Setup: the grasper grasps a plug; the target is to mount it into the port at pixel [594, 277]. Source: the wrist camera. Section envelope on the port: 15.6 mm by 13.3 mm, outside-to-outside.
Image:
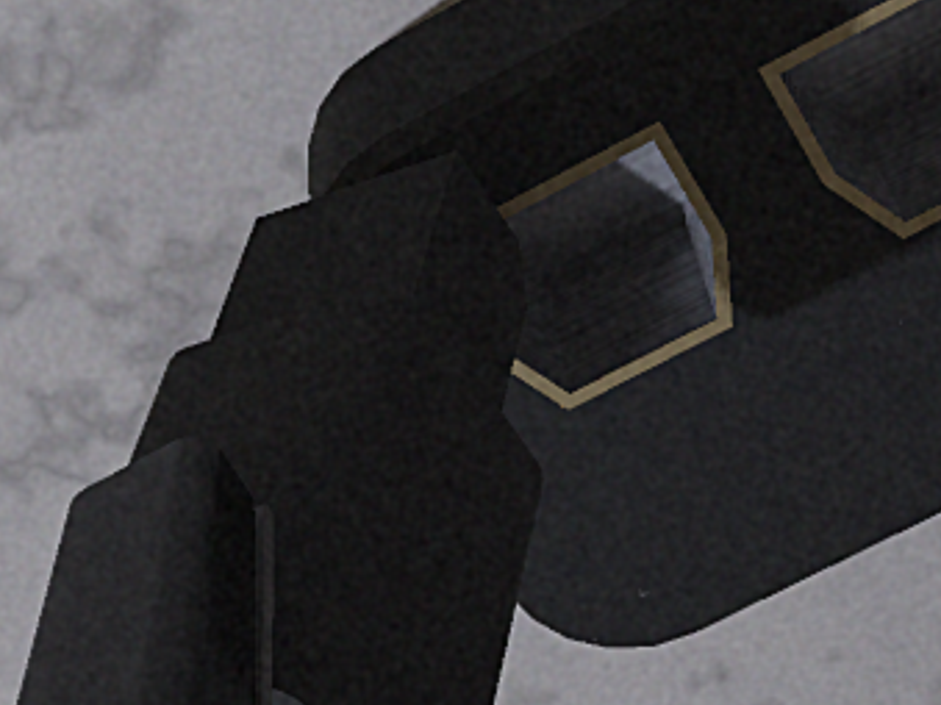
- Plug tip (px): [407, 255]
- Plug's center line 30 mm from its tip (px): [294, 620]
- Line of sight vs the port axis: 27°
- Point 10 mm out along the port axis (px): [612, 350]
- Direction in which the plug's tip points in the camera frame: [0.24, -0.58, 0.78]
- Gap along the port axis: 4.0 mm
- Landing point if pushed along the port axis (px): [404, 227]
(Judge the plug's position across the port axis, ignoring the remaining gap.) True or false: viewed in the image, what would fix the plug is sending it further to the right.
True
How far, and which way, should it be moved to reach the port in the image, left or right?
11.5 mm right
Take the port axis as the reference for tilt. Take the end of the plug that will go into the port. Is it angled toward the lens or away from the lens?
Toward the lens
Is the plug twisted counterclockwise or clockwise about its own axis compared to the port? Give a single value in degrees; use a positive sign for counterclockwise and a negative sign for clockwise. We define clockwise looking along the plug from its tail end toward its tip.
0
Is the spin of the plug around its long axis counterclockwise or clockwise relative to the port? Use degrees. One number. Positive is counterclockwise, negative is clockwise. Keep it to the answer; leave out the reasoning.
0
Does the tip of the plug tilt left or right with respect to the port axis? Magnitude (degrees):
Right, 16°
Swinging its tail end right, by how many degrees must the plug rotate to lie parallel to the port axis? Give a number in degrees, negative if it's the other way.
16
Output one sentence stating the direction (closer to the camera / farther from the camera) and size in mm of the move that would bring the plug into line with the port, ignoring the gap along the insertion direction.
Move it 5.7 mm farther from the camera.
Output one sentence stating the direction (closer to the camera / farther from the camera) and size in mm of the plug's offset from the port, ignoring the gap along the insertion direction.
The plug is 5.7 mm closer to the camera.
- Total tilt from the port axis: 21°
